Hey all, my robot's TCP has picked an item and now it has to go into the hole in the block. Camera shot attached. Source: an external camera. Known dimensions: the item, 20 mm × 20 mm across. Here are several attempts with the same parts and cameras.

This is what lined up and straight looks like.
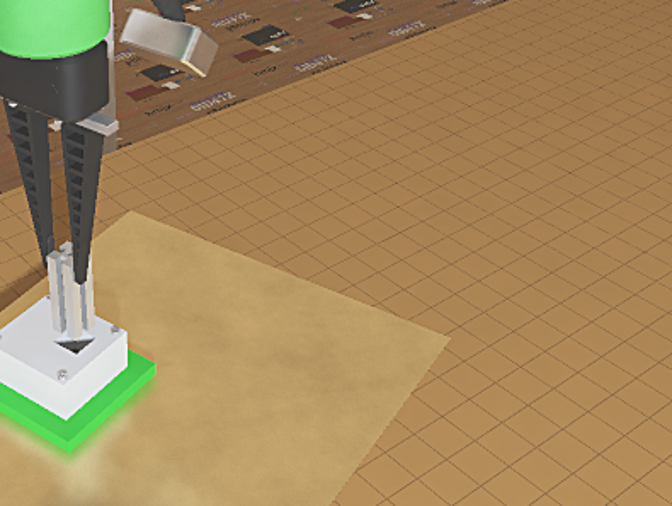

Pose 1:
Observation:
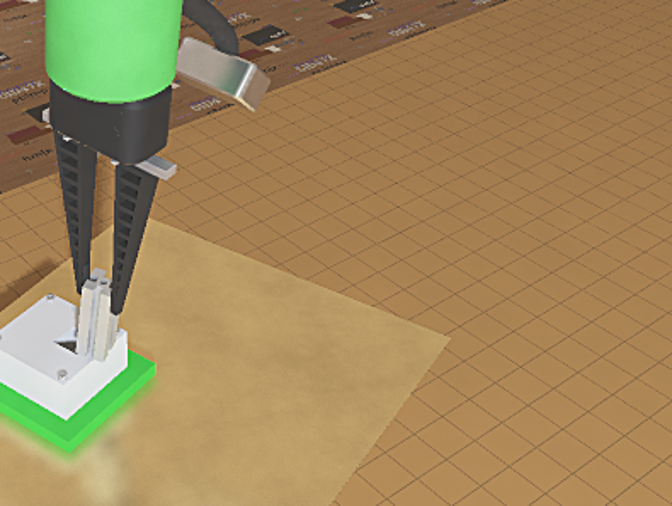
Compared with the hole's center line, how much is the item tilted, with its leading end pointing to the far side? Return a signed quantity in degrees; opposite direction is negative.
7

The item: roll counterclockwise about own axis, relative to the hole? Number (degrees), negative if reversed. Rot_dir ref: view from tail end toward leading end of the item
16

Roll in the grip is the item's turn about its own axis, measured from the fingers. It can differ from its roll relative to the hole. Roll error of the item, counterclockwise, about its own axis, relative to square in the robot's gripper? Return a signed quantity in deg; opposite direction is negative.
16

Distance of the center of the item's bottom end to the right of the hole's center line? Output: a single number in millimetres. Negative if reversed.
13.6

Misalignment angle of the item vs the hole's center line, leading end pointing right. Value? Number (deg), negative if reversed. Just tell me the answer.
-7

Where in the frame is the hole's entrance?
(74, 340)

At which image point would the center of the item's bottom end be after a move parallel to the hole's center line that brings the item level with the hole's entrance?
(95, 351)

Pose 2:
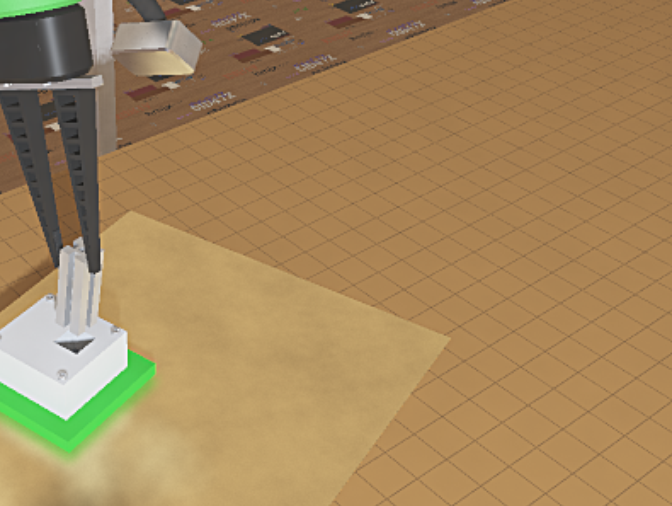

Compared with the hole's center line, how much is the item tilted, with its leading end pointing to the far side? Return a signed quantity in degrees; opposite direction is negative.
1

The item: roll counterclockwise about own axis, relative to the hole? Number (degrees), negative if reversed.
0

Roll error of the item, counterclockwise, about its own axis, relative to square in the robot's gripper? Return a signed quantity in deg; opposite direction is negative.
0

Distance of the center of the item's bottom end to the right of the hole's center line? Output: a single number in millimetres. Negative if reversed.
1.7

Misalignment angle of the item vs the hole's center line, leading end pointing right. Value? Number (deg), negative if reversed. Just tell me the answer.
-7

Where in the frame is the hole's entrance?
(74, 340)

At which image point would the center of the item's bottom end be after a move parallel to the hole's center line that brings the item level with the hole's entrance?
(77, 335)

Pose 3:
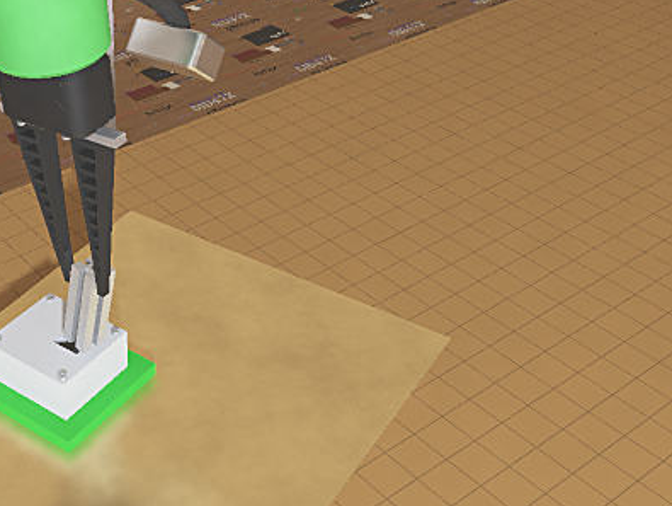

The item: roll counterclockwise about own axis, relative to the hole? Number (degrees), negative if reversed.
-8

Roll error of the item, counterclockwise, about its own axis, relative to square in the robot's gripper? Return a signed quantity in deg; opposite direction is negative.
-7

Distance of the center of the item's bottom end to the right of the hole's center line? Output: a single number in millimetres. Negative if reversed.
6.1

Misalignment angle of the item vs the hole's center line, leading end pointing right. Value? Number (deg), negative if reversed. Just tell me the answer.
-9

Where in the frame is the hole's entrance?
(74, 340)

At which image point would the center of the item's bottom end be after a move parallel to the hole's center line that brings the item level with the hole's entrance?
(84, 342)

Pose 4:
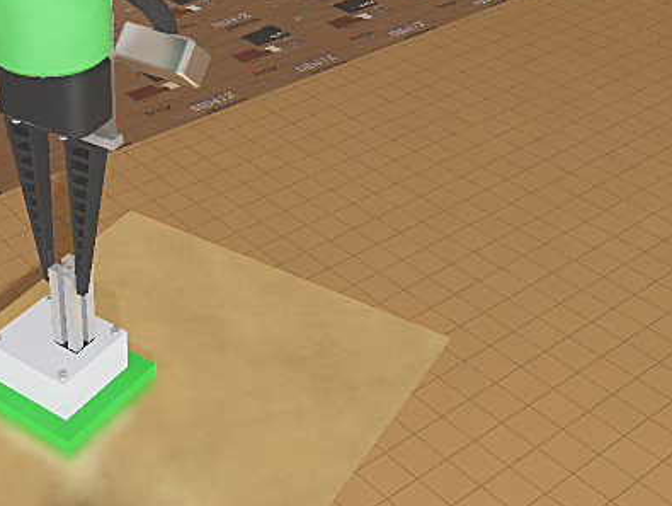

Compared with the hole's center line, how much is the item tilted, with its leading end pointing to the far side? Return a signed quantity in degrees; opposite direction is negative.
0

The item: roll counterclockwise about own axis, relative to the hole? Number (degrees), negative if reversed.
0

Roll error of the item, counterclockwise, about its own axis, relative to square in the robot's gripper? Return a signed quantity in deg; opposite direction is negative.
-3

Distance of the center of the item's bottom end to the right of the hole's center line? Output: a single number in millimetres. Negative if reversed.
0.0

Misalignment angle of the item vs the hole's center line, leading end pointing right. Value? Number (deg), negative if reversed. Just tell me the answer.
0

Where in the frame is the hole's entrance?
(74, 340)

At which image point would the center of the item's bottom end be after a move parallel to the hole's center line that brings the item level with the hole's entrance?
(74, 340)
